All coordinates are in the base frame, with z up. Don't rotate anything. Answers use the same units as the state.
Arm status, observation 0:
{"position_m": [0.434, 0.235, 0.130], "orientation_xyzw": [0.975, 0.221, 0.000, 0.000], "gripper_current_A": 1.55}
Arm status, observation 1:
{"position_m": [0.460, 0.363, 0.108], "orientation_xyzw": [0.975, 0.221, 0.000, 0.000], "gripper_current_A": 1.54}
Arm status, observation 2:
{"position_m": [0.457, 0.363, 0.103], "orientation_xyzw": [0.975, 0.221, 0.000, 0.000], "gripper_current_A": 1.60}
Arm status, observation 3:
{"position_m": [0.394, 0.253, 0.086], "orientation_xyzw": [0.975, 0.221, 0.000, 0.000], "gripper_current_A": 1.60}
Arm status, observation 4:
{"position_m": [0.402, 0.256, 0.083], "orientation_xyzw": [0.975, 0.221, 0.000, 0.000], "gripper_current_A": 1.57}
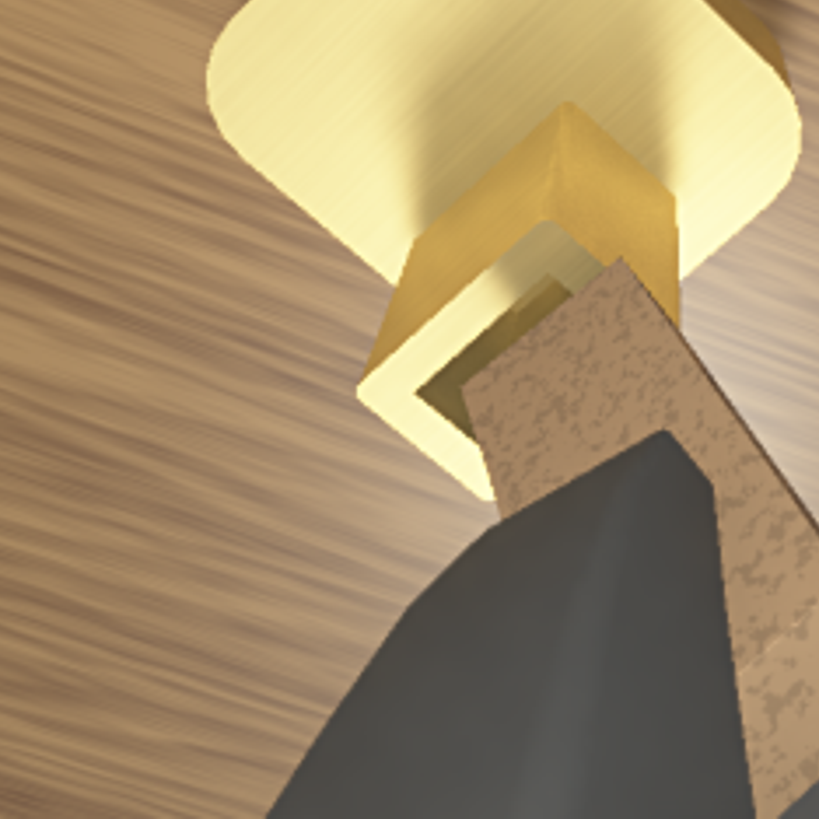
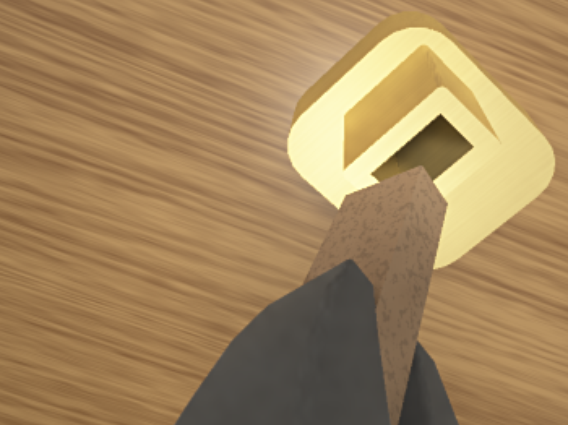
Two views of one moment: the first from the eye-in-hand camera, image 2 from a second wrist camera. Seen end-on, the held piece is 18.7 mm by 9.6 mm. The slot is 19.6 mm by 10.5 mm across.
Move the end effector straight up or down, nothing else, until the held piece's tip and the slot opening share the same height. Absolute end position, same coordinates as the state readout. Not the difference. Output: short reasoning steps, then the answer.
Now at [0.402, 0.256, 0.083]
Move by [0.000, 0.000, -0.006]
x: 0.402 + 0.000 = 0.402
y: 0.256 + 0.000 = 0.256
z: 0.083 - 0.006 = 0.077
So: [0.402, 0.256, 0.077]
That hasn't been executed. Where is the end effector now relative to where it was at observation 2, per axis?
[-0.055, -0.107, -0.020]
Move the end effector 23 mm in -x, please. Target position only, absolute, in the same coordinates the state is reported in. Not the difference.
[0.379, 0.256, 0.083]
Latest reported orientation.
[0.975, 0.221, 0.000, 0.000]
